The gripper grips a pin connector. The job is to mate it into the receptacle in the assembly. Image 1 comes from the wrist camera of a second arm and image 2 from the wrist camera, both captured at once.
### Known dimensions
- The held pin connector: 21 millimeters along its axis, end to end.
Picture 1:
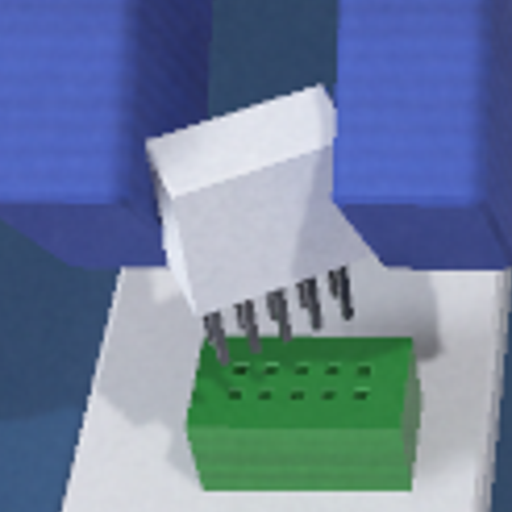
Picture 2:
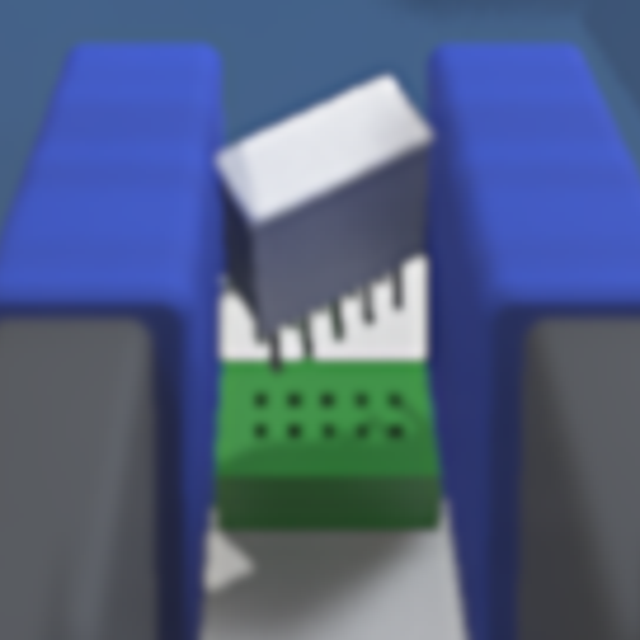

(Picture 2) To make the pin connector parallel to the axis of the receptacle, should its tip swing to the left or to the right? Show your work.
Tip at [329, 324]
20 mm back along its center line: [322, 154]
If it were straight, that would be at [333, 154]
The difference has a component of 10.9 px to the left
At about 15.11 px/mm, that's 10.9 / 15.11 = 0.7 mm
Its top leans asin(0.7 / 20) = 2° that way, so its tip points to the right
Answer: Left
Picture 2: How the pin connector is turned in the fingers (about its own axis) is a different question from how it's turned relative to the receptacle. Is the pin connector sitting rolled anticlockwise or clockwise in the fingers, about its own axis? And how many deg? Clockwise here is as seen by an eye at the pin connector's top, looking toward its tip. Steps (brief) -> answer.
Across its tip, its midline runs from [263, 357] to [393, 292]
Square in the fingers, that would run from [254, 326] to [404, 323]
So it's rolled about 29° anticlockwise
Answer: 29 deg anticlockwise
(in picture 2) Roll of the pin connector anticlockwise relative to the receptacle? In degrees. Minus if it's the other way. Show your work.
Across its tip, its midline runs from [263, 357] to [393, 292]
Matched to the receptacle, that would run from [254, 326] to [404, 323]
So it's rolled about 29° anticlockwise
Answer: 29
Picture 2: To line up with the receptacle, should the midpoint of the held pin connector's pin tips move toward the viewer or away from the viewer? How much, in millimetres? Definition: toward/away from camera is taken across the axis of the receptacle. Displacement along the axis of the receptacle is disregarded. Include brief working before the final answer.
Picture 2: tip at [329, 324], receptacle at [327, 415]
Picture 1: tip at [280, 327], receptacle at [300, 381]
Let g be the gap along the axis, d the offset away from picture 2's camera, and s the offset to the right in picture 2
s ≈ 0.0 mm
In picture 2 it looks 6.3 mm out along the axis: 0.51 g + 0.86 d = 6.3
In picture 1 it looks 4.5 mm out along the axis: 0.65 g - 0.72 d + 0.24 s = 4.5
Solving: g = 9.1 mm, d = 1.9 mm
Answer: 1.9 mm toward
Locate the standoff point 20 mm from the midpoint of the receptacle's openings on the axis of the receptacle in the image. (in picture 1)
[263, 211]
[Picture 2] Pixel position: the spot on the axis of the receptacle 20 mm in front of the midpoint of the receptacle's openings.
[331, 259]
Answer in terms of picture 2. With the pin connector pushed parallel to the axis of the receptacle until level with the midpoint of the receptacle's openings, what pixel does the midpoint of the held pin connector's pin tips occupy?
[327, 391]
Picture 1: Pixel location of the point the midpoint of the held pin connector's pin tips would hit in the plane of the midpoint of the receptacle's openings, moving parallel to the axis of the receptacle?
[296, 400]
